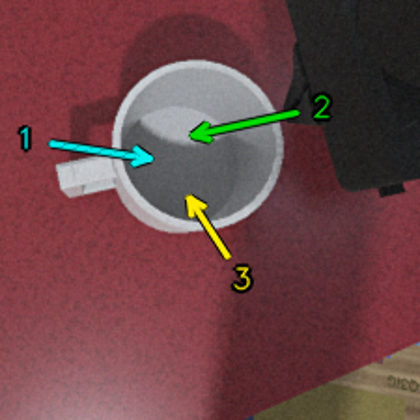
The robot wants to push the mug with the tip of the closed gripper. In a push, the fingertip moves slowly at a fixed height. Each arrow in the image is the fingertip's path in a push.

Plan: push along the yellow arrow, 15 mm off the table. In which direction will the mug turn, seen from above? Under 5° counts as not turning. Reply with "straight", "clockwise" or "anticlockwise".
straight

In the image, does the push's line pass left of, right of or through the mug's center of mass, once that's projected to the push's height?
Through it

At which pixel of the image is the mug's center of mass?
(173, 160)

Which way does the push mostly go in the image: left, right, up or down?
up
